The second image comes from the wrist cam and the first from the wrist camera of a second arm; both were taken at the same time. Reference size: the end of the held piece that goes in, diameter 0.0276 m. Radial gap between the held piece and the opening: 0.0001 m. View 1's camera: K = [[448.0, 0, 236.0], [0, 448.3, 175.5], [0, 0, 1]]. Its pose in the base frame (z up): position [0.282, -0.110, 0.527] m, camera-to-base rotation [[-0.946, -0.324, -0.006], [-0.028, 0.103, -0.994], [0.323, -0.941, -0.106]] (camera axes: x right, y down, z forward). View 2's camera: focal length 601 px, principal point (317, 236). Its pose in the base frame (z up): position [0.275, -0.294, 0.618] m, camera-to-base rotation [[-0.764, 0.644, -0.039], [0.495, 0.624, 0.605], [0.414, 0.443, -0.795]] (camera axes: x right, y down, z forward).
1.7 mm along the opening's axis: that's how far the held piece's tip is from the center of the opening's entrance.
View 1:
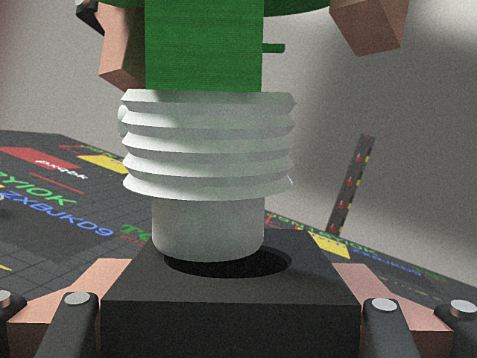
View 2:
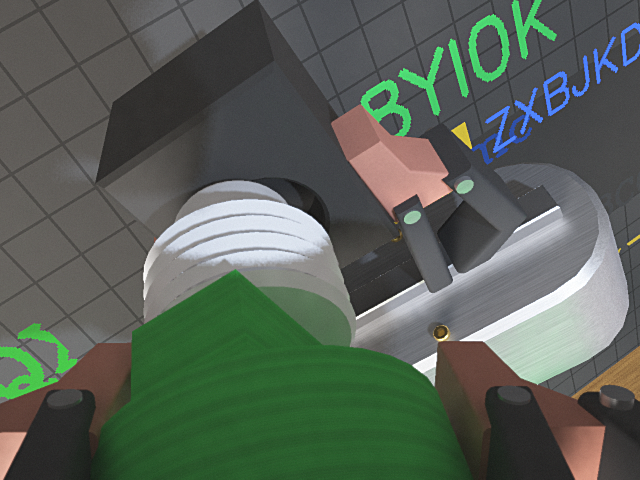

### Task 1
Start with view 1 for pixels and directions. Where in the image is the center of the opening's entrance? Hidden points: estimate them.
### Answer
(228, 257)
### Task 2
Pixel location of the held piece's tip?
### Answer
(208, 242)
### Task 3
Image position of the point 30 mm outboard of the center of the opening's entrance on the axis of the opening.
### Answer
(230, 128)
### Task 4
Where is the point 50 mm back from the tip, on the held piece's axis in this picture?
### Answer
(210, 34)
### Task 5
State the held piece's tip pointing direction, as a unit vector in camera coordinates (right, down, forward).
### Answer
[-0.02, 0.98, 0.19]
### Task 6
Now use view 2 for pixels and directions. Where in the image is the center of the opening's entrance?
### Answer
(269, 229)
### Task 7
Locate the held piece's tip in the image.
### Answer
(234, 225)
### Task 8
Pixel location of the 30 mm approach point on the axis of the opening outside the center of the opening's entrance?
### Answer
(284, 319)
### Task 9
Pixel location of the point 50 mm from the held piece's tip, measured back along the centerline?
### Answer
(265, 414)
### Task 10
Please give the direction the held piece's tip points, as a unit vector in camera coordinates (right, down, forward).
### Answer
[-0.21, -0.67, 0.72]
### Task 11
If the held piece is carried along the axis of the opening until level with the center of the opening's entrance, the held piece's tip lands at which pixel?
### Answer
(233, 221)
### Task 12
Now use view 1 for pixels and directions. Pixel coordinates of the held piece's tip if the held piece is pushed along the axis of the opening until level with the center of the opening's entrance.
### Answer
(208, 248)
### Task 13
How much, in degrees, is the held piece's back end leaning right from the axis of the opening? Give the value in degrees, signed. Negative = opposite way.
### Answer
0
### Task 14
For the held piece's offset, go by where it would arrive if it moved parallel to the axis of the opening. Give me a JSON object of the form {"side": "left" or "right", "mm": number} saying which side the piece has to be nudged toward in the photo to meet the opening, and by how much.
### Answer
{"side": "right", "mm": 5}
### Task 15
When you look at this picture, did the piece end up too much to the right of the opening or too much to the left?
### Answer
left
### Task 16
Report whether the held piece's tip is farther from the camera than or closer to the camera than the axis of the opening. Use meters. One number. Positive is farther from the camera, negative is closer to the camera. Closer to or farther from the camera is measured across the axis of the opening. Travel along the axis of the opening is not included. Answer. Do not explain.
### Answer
+0.008
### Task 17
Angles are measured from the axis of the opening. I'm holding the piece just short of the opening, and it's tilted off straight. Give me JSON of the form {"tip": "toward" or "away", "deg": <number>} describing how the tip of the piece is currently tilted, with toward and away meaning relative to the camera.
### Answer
{"tip": "away", "deg": 5}
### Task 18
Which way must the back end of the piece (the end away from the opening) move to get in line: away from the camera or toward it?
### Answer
Away from the camera
